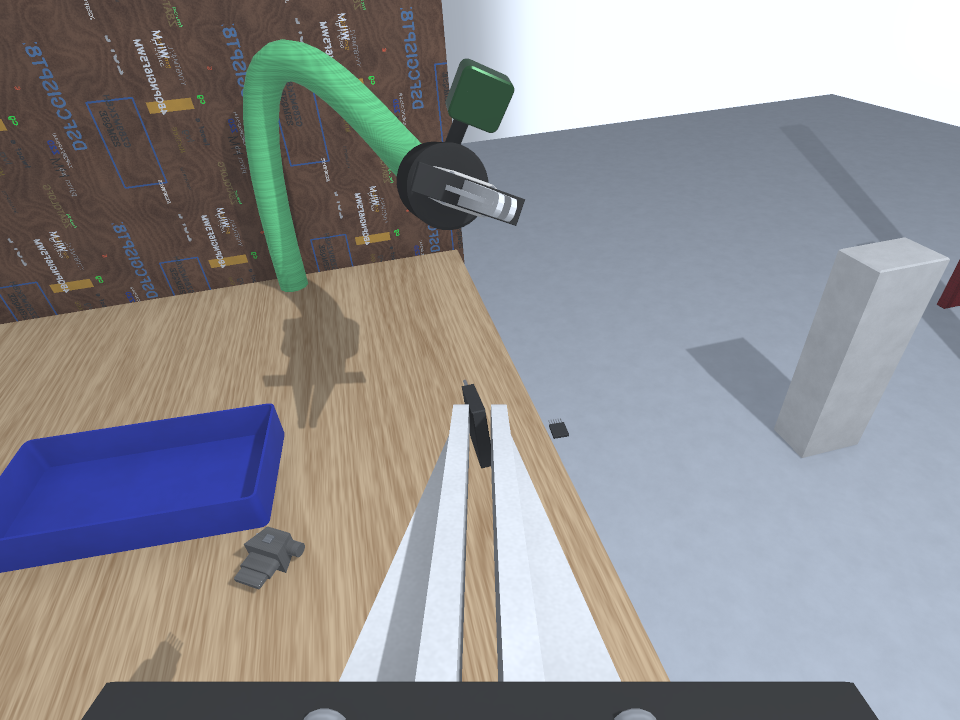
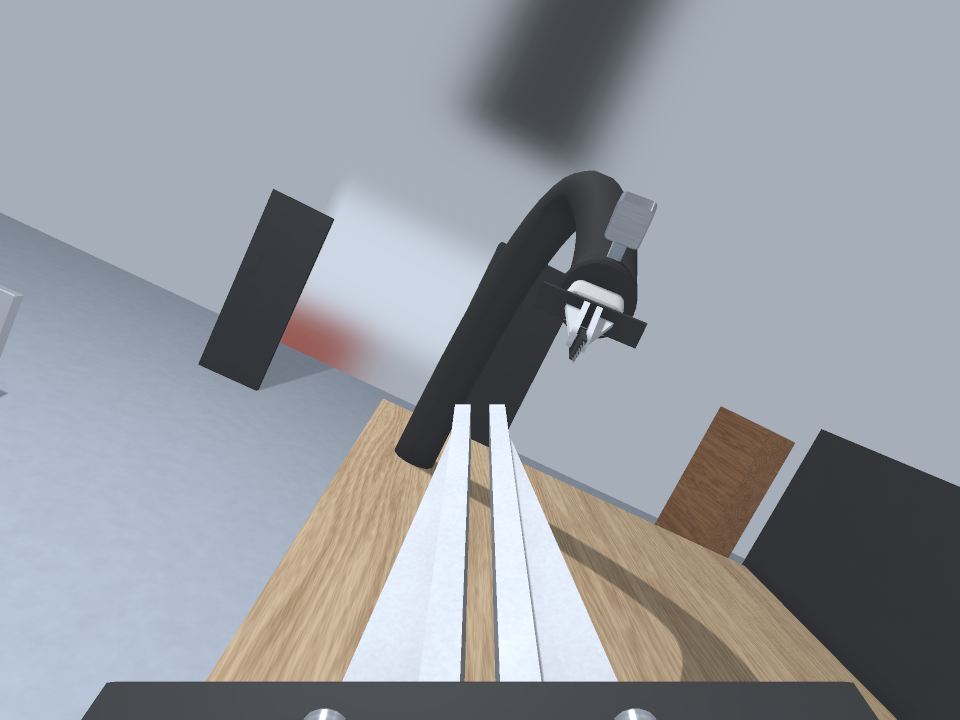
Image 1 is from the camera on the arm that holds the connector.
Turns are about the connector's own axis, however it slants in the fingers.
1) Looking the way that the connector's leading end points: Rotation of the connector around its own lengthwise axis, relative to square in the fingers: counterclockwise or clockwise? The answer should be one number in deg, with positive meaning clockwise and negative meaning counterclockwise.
-9

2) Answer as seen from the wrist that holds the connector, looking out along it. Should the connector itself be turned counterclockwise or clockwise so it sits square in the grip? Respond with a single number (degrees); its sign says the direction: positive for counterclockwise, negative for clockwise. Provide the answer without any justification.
-9

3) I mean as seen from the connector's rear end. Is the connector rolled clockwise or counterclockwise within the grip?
Counterclockwise
